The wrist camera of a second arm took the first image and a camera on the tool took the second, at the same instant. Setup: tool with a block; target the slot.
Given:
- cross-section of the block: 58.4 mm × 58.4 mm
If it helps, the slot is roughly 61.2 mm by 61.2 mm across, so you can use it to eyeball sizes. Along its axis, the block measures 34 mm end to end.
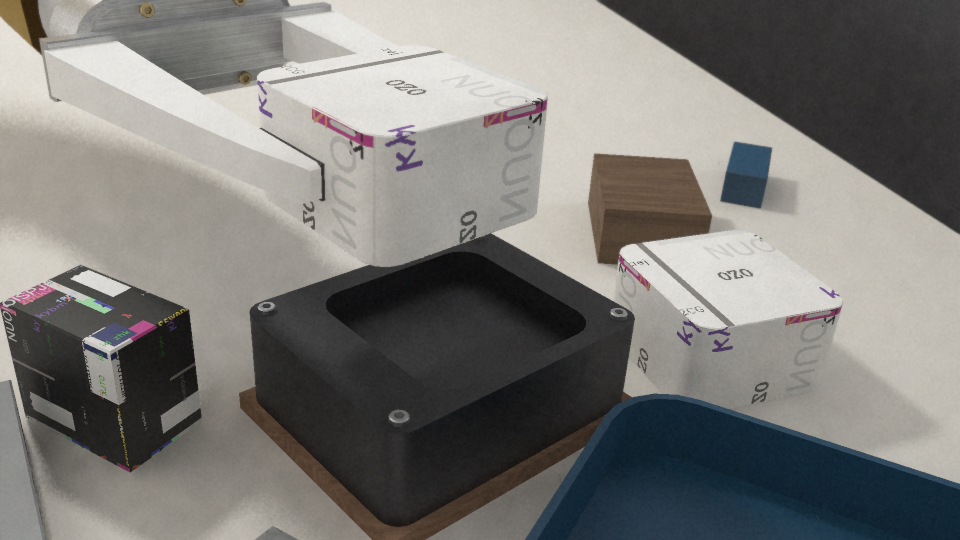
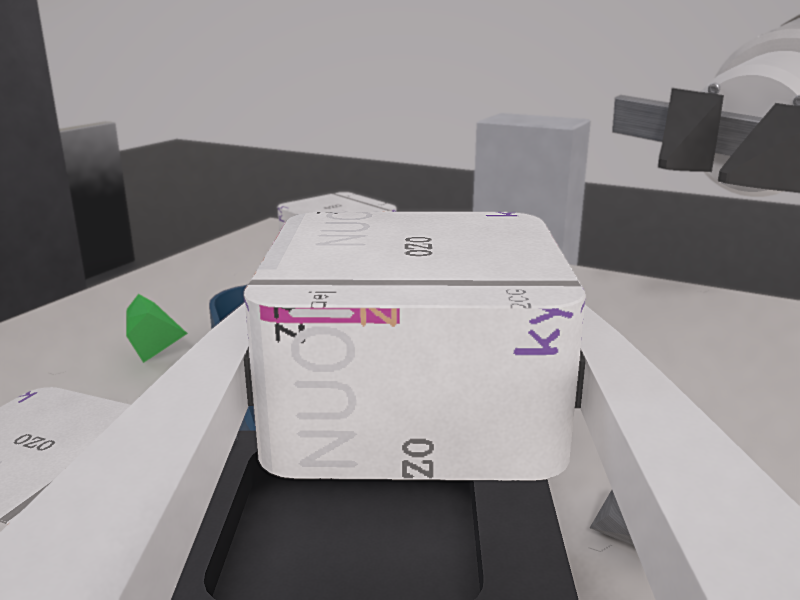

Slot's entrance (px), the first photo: (455, 312)
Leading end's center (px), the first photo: (400, 202)
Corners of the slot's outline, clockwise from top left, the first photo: (313, 300), (466, 246), (599, 323), (441, 398)
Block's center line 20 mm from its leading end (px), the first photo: (401, 134)
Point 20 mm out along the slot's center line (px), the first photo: (458, 253)
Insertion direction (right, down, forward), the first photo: [-0.06, 0.87, 0.49]
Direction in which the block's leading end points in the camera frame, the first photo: [-0.06, 0.87, 0.48]
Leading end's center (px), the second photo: (413, 399)
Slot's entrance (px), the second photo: (352, 512)
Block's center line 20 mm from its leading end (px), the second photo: (414, 314)
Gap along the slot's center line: 3.71 cm
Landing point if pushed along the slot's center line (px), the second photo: (412, 537)
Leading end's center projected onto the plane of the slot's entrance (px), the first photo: (398, 315)
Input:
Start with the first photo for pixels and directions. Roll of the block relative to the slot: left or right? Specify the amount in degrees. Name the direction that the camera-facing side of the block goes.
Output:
0.7 degrees right
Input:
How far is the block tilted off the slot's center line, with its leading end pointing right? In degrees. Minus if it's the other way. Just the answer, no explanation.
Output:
-0.2
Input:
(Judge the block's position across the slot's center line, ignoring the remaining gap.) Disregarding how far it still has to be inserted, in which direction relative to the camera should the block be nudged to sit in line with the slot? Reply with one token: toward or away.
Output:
away
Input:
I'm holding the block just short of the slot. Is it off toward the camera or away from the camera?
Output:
It's off toward the camera.
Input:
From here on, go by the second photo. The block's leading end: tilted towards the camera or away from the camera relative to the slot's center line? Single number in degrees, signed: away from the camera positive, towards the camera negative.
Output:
-0.1
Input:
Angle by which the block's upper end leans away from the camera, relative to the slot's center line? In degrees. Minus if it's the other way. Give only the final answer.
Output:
0.1
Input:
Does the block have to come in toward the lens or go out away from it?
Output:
out
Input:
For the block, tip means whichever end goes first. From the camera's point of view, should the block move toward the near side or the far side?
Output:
Toward the far side.
